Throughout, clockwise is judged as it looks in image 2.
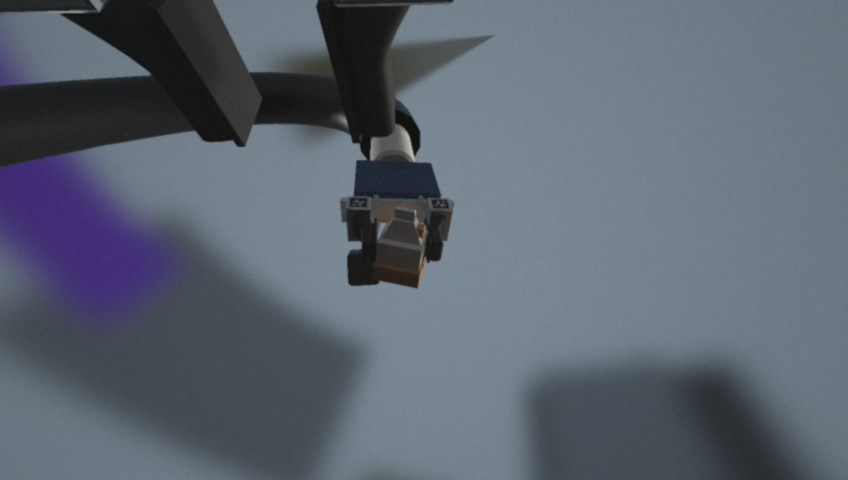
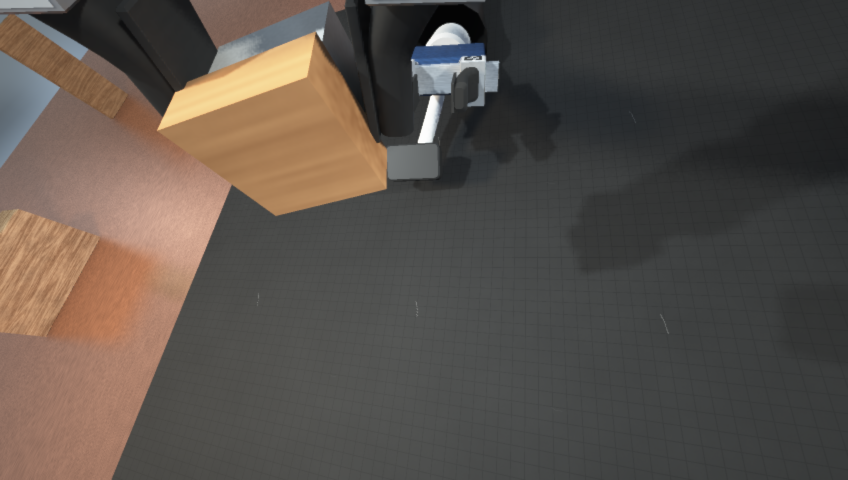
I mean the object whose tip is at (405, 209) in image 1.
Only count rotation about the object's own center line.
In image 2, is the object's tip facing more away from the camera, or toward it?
away
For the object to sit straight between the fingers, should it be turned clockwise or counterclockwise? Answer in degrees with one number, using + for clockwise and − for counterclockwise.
17.3
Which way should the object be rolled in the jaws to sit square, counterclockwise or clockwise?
clockwise
